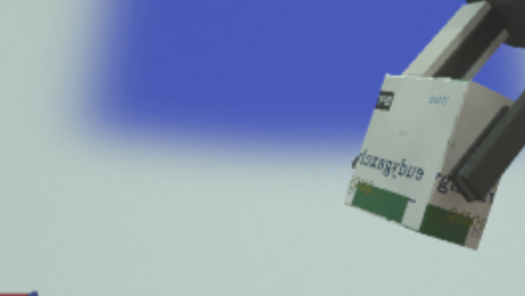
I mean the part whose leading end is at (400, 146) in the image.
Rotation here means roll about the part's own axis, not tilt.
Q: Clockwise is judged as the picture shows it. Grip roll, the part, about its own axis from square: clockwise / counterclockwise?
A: clockwise

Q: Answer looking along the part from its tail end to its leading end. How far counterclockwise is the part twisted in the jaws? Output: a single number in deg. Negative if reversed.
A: 5

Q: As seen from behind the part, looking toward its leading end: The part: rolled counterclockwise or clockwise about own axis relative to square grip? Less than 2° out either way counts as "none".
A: counterclockwise

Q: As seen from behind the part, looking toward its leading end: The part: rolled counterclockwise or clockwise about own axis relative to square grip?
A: counterclockwise
